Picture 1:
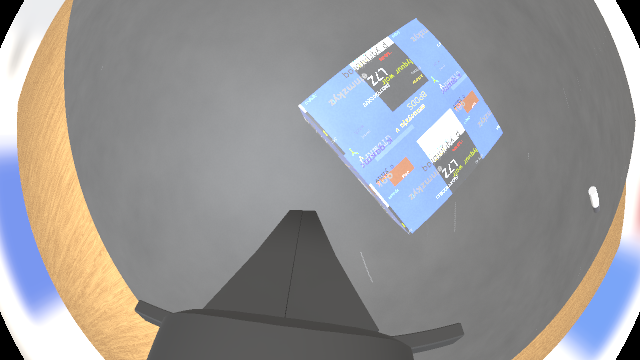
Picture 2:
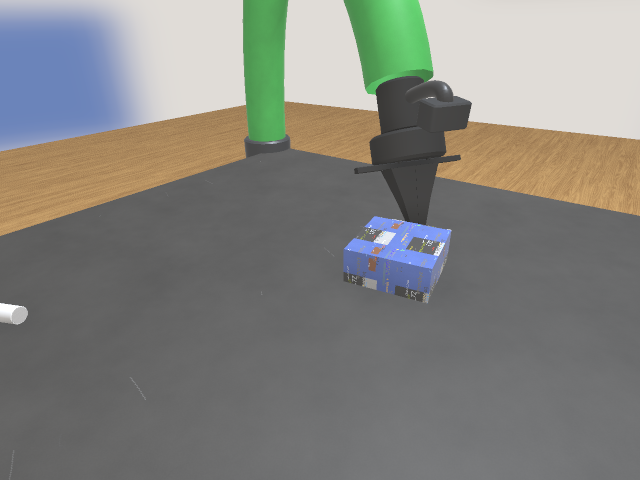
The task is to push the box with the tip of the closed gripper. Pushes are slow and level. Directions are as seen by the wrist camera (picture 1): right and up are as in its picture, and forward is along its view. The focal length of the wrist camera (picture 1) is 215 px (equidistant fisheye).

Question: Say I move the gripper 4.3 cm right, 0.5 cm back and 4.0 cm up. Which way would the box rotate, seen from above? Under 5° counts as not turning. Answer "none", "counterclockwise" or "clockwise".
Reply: none

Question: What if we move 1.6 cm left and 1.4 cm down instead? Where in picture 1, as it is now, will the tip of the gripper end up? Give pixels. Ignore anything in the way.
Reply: (275, 236)
